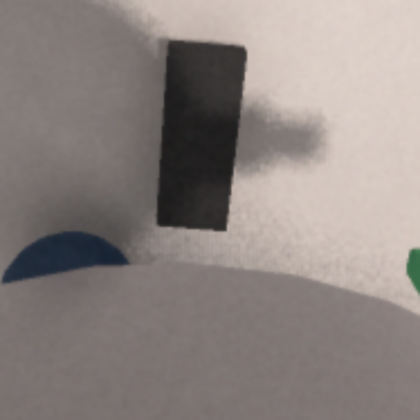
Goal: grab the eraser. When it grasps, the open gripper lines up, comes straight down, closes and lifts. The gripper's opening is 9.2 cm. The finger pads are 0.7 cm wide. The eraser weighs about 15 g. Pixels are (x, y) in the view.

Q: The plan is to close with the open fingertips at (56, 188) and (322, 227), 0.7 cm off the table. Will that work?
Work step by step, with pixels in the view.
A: Way in: clear.
The fingers overlap it by 0.6 cm from their tips.
Width at the pads: 2.3 cm
Once gripped, the pads press on it head-on.
Weight: about 15 g
Center of mass: (199, 138), 2.5 cm horizontally from the middle of where it's gripped
The pads can hold that.
Answer: Yes.
